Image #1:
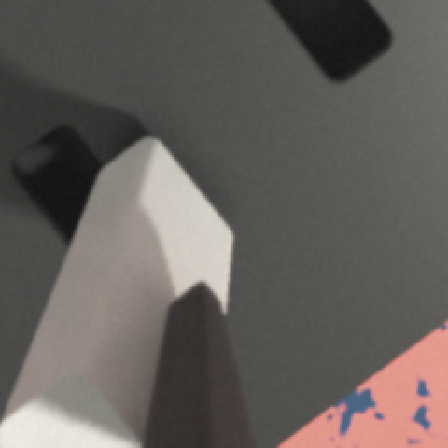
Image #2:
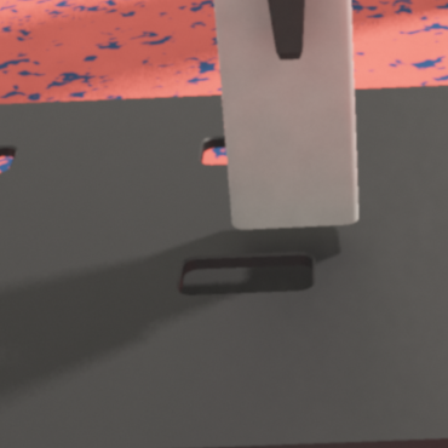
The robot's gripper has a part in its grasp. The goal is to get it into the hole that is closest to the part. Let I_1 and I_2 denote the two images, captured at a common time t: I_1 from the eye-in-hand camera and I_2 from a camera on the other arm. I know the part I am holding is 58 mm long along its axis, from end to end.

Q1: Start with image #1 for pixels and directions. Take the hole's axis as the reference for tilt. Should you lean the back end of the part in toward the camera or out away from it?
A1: toward
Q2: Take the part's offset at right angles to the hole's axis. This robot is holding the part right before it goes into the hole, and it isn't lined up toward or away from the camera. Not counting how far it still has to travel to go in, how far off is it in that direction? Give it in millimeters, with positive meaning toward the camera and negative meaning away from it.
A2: +4.6 mm
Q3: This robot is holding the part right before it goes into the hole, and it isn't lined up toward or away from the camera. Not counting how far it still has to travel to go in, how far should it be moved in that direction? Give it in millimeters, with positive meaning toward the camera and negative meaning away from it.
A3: -4.6 mm
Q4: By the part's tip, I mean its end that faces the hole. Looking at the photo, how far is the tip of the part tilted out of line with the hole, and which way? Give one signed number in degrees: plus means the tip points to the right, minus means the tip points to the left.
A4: 2.2°
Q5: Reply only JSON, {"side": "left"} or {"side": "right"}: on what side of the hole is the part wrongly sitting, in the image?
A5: {"side": "right"}
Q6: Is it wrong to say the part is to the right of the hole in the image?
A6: No
